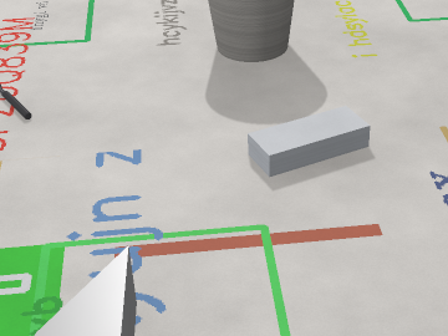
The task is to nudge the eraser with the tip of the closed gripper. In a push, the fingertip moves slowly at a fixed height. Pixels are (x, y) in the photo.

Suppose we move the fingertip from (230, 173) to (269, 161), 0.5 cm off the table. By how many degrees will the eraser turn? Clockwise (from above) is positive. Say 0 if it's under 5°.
0
